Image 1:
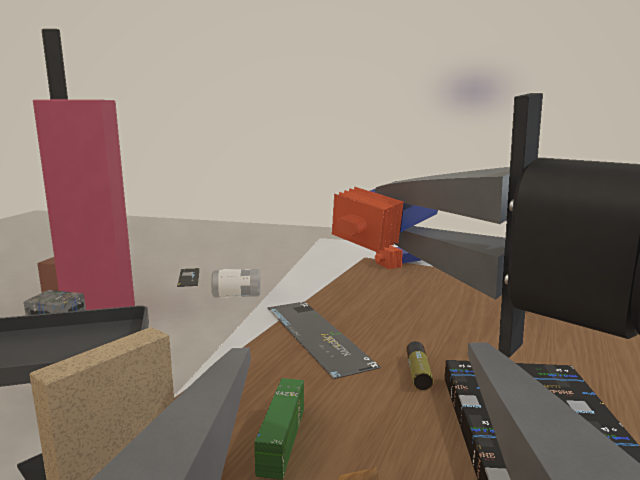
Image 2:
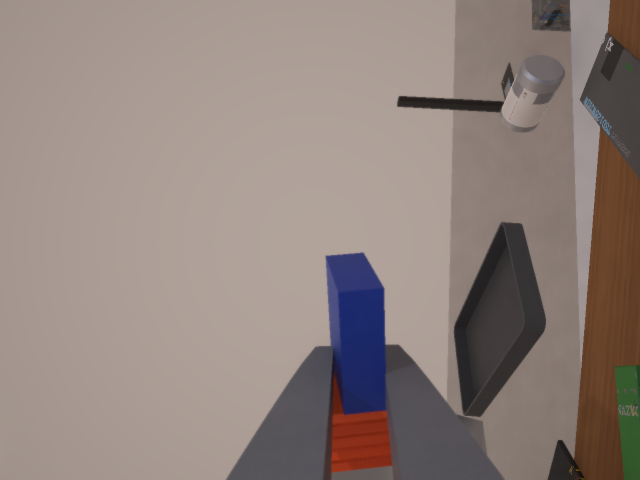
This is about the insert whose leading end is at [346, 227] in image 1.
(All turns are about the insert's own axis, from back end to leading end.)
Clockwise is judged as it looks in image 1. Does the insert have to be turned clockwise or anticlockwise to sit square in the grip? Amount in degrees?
anticlockwise, 8.7°
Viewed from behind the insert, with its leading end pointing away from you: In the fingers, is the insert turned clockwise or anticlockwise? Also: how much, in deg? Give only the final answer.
anticlockwise, 8.7°
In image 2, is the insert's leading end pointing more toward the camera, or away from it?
away
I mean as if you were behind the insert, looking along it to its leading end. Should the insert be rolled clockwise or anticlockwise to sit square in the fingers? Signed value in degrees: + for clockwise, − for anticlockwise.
8.7
